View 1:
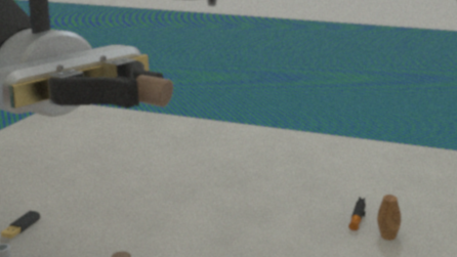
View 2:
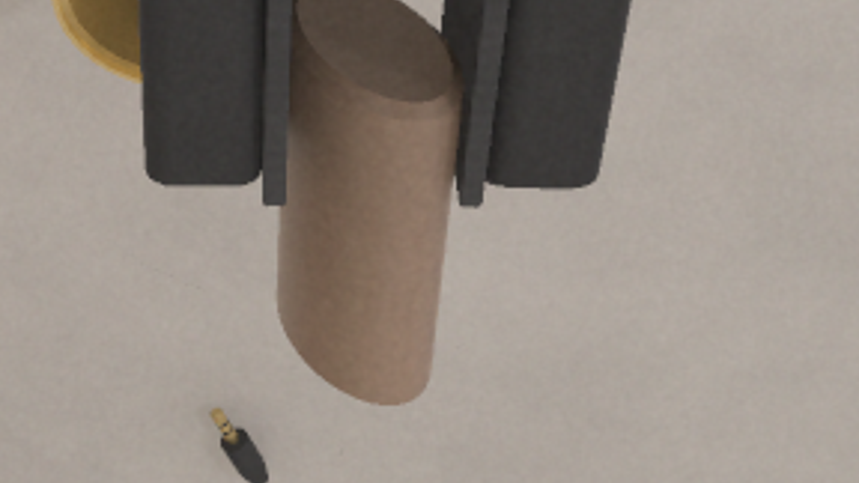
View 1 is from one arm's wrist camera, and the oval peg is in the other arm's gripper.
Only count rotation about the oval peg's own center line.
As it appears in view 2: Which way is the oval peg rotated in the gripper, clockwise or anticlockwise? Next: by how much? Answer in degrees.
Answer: 27° anticlockwise
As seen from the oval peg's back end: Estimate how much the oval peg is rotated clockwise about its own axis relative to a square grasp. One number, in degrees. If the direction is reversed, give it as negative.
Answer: -27
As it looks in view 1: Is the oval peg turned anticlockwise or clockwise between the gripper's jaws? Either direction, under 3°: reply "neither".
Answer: Clockwise
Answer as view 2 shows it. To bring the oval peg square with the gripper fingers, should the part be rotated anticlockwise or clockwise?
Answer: Clockwise
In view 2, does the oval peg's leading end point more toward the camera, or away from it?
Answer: Away
